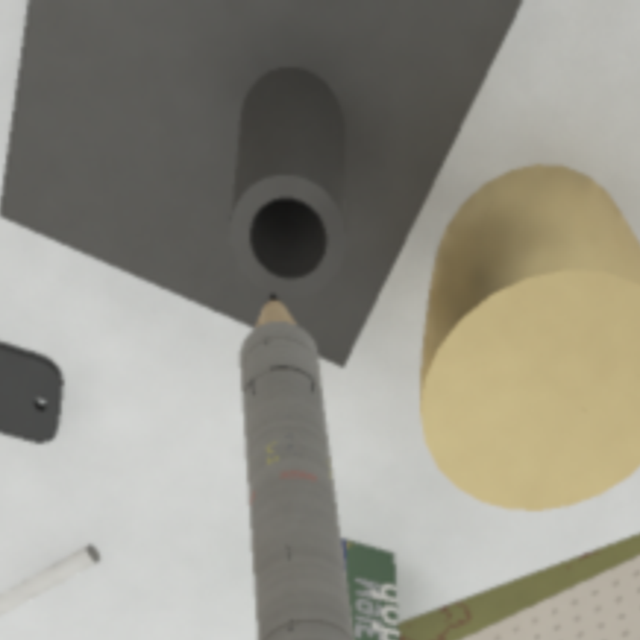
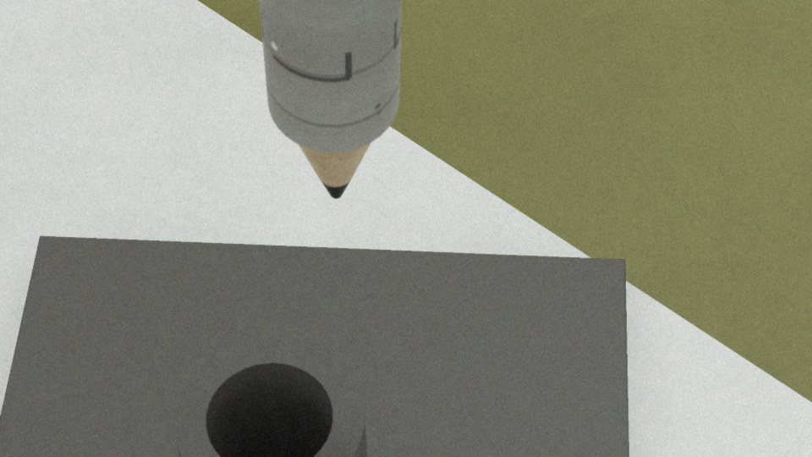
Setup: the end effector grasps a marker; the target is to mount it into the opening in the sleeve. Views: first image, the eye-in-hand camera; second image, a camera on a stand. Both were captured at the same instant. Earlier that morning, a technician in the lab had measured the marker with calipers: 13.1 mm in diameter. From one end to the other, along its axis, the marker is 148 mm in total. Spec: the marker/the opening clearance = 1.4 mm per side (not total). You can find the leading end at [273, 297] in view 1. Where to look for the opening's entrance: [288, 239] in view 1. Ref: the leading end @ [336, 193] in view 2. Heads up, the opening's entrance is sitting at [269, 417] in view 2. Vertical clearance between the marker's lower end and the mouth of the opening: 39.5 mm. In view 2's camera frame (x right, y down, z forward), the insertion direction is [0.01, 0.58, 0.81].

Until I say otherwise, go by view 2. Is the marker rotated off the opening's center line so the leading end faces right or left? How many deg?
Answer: left, 1 degree

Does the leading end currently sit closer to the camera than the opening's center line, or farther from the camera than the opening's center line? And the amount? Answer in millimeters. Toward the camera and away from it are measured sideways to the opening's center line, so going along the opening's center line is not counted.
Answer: farther, 4 mm

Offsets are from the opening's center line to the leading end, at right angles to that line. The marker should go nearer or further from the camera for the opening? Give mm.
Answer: Nearer, 4 mm.

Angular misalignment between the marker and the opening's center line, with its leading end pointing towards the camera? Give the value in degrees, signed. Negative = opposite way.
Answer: -5

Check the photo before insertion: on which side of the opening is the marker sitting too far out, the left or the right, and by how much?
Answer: The right, 11 mm

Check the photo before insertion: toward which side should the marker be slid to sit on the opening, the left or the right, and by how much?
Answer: The left, 11 mm
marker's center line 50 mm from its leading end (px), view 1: [291, 490]
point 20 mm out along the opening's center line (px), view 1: [286, 296]
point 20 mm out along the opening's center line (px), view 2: [256, 332]
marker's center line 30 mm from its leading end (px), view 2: [331, 22]
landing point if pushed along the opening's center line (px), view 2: [349, 380]
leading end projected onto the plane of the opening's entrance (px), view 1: [278, 178]

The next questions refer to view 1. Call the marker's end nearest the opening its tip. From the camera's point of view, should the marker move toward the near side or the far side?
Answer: Toward the far side.

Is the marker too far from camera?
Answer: No
